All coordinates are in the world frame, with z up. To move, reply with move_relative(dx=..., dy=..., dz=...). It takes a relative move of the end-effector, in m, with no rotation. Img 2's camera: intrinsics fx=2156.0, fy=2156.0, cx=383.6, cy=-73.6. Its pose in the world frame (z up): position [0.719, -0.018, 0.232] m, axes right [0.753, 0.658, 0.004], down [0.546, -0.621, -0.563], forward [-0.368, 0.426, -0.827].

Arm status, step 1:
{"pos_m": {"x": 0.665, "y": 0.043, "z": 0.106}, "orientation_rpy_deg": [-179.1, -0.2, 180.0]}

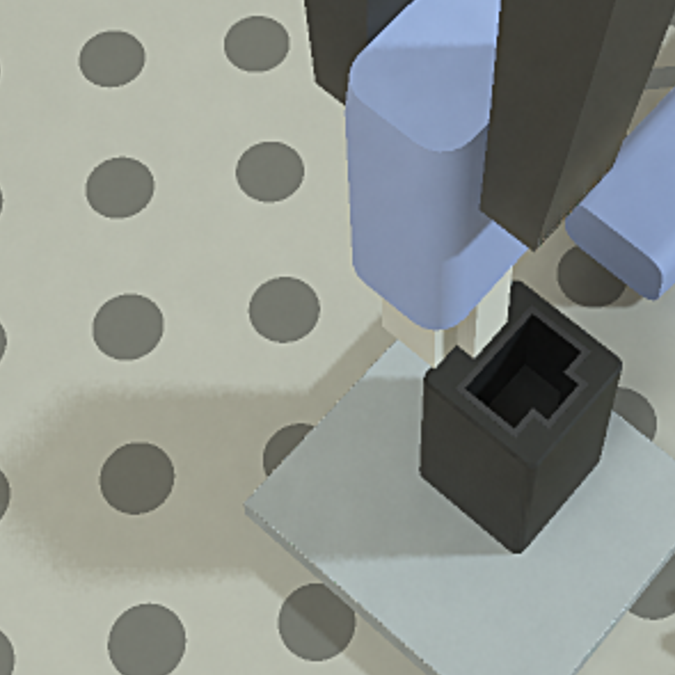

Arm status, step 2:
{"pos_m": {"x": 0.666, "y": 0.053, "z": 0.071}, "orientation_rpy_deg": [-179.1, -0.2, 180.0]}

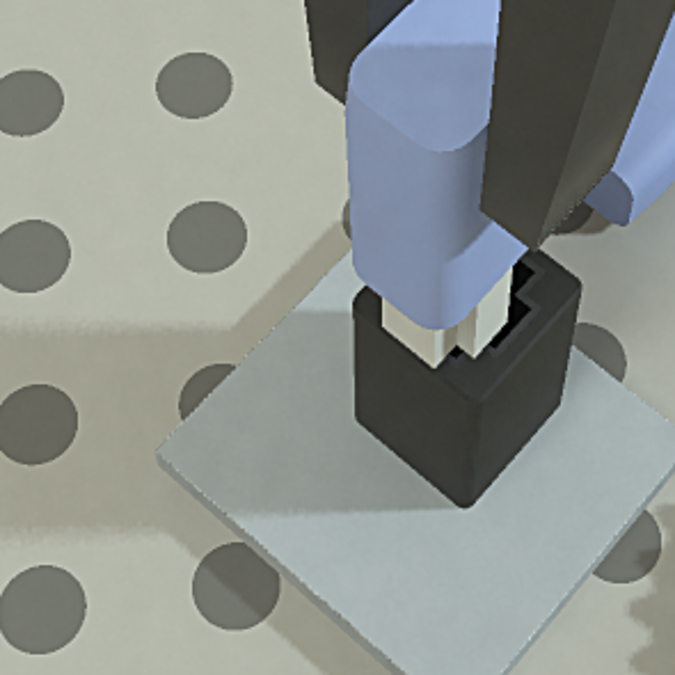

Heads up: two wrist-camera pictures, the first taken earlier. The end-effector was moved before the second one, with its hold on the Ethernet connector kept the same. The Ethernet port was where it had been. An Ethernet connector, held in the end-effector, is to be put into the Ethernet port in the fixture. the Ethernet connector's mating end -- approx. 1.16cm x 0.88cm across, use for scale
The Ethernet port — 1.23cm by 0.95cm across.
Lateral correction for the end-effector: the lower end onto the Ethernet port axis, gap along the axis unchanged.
move_relative(dx=0.000, dy=0.003, dz=0.000)

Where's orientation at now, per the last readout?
[-179.1, -0.2, 180.0]

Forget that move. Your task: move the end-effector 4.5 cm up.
move_relative(dx=0.000, dy=0.000, dz=0.045)
